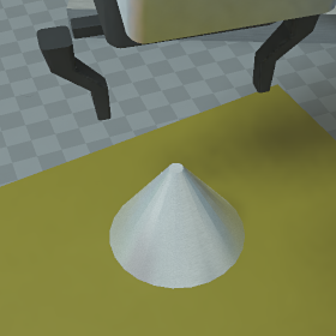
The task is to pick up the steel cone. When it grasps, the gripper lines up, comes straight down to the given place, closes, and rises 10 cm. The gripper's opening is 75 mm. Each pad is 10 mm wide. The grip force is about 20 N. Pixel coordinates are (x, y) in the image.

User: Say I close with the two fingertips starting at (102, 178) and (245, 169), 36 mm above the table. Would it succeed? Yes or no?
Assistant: No
